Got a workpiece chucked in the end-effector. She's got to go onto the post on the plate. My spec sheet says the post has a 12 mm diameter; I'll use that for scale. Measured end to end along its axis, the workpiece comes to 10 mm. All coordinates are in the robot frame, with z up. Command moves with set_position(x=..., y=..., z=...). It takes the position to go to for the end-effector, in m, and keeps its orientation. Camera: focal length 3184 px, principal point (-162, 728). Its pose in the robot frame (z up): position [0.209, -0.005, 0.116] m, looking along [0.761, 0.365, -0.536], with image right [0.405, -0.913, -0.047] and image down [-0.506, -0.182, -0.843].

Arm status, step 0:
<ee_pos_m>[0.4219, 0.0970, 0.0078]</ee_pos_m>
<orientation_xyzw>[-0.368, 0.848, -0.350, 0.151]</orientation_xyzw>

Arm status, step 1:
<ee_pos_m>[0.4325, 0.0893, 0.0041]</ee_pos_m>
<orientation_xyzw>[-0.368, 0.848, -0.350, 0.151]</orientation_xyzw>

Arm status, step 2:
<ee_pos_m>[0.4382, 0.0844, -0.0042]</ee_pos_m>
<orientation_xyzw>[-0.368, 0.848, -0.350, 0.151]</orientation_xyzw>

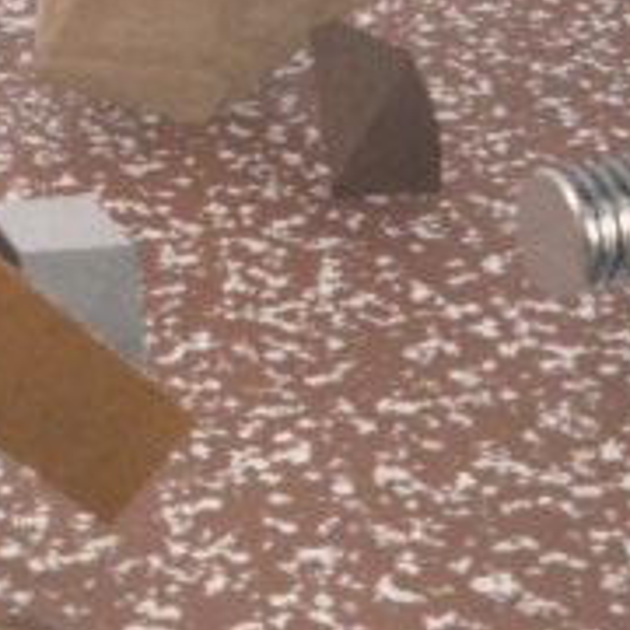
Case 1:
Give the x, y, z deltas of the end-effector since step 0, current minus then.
[0.0163, -0.0126, -0.0120]

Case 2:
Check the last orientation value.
[-0.368, 0.848, -0.350, 0.151]

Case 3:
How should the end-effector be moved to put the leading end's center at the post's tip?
set_position(x=0.4680, y=0.0535, z=-0.0041)
